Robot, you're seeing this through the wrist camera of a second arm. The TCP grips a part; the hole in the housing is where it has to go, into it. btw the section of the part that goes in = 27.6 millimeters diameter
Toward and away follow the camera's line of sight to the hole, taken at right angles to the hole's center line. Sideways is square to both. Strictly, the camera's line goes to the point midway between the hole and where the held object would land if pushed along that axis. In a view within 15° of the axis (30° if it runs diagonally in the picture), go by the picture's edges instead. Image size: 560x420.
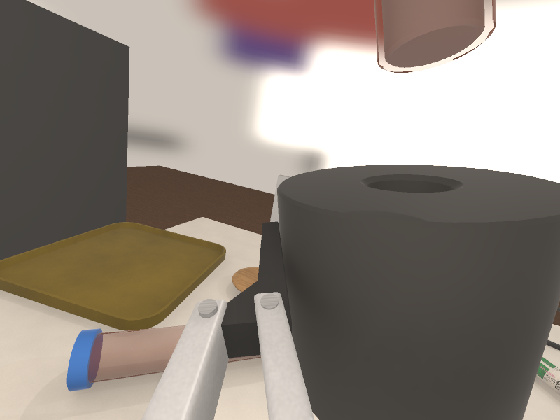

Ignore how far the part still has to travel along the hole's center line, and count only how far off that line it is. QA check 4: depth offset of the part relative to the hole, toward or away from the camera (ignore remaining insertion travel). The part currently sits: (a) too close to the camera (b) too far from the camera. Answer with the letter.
a
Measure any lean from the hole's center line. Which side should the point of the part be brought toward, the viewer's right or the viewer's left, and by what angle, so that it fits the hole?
The viewer's left, 7°
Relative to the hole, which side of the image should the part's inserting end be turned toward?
Left
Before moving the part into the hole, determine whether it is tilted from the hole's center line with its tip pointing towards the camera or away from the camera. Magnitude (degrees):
Towards, 10 deg
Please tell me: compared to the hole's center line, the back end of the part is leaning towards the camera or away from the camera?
Away
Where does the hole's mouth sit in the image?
(408, 182)
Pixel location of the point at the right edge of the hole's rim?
(455, 183)
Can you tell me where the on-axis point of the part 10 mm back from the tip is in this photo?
(429, 14)
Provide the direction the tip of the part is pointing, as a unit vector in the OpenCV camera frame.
[0.09, 0.99, 0.09]
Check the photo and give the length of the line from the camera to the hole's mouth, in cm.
10.2 cm
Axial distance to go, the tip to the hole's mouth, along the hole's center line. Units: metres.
0.0381 m
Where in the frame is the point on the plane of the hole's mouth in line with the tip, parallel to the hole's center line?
(416, 187)
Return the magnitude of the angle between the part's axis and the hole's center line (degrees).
12 deg
